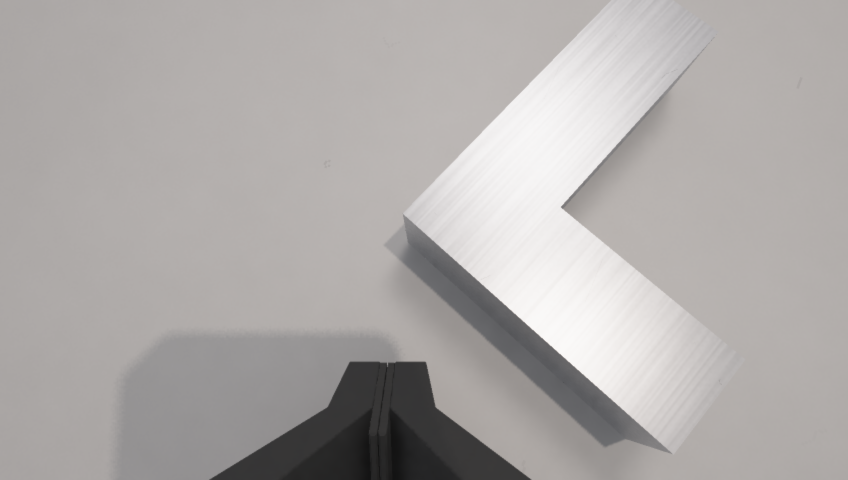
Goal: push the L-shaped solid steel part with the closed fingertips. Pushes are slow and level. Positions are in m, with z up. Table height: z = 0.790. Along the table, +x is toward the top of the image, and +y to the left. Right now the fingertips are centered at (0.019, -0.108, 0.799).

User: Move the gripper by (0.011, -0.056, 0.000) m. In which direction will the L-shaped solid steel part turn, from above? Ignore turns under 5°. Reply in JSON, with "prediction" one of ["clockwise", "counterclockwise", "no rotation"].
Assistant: {"prediction": "counterclockwise"}

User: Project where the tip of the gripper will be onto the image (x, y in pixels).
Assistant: (625, 353)

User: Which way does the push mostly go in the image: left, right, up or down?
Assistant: right
